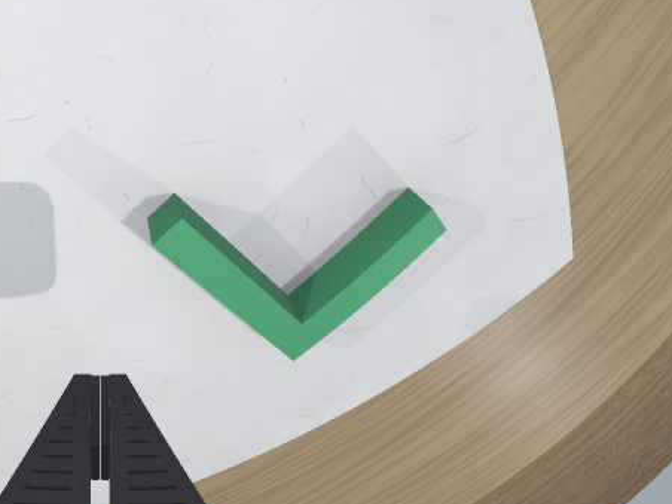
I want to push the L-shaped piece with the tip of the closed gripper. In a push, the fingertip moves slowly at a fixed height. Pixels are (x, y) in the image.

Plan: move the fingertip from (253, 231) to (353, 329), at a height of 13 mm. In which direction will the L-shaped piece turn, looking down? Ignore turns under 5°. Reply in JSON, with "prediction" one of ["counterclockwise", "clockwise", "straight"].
{"prediction": "straight"}
